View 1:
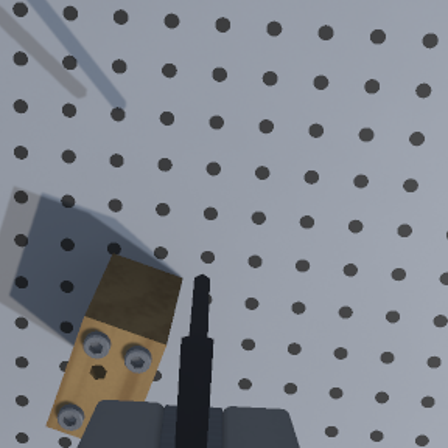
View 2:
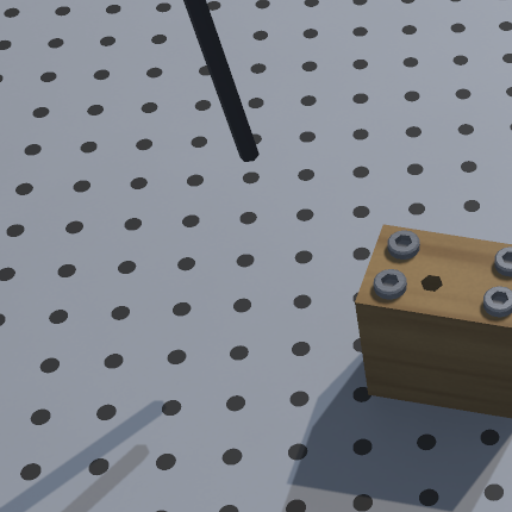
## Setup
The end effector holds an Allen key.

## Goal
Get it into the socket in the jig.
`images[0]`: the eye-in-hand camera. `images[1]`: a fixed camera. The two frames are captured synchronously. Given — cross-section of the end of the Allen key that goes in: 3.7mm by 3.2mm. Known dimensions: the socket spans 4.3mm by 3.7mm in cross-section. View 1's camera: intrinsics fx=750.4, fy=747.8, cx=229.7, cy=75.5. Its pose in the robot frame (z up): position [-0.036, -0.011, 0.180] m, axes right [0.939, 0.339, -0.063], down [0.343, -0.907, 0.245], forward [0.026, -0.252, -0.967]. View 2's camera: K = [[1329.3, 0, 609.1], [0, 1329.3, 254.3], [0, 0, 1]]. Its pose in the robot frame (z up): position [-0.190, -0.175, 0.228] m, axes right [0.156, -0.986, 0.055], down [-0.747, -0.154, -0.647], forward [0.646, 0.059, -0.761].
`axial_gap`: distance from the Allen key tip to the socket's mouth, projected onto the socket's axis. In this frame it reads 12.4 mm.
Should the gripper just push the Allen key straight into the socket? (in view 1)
No. Swing the Allen key's back end 2° left and 7° away from the camera, pivoting on its tip. Roll it 16° clockwise, as seen from its back end. Move the Allen key 16.0 mm left and 37.3 mm away from the camera. Then guide it straight in.
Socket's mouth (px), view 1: (98, 372)
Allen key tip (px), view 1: (201, 281)
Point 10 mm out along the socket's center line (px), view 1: (87, 400)
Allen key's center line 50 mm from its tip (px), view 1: (192, 430)
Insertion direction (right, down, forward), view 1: [0.06, -0.25, 0.97]
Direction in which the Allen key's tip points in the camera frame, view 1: [-0.01, -0.14, 0.99]
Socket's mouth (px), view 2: (431, 283)
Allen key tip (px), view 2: (250, 156)
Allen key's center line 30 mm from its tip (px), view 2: (205, 29)
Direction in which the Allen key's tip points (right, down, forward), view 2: [0.06, 0.68, 0.73]
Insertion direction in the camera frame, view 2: [-0.06, 0.65, 0.76]
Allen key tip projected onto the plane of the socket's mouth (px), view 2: (259, 200)
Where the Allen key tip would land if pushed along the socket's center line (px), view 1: (207, 253)
